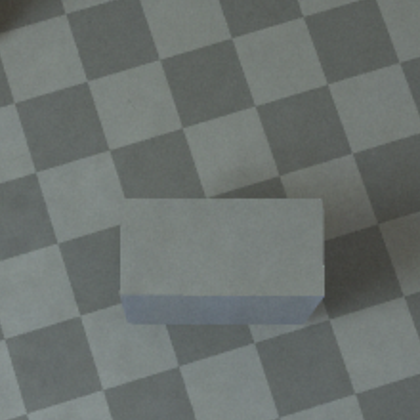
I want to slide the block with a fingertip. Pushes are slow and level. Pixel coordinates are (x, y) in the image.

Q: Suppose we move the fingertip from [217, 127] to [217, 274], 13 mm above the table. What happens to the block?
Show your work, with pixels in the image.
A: In the image, it goes mostly down.
The center of mass is at [218, 265]. Projected to the push's height, it's at [217, 272].
The push's line passes through the center of mass.
Pushing down, through the center of mass, slides it with almost no turn.
Answer: It slides along with almost no turn.
